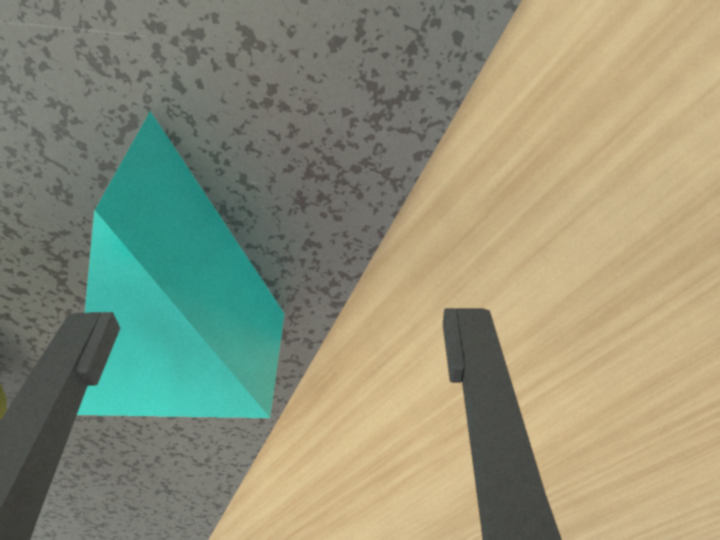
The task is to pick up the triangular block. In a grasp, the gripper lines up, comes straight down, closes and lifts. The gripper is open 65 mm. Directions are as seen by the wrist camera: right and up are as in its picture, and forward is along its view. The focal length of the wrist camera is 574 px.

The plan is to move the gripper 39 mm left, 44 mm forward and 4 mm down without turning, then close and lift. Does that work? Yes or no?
Yes

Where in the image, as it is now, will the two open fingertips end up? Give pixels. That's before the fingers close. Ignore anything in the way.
(42, 318) and (276, 315)
